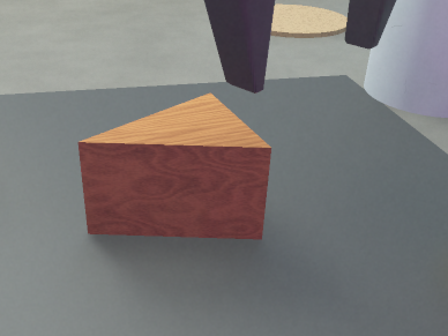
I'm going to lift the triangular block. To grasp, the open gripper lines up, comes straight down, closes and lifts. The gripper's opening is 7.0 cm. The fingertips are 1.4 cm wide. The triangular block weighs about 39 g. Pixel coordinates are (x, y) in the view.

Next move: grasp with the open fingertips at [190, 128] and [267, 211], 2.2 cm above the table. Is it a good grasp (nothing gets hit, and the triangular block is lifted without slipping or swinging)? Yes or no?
Yes
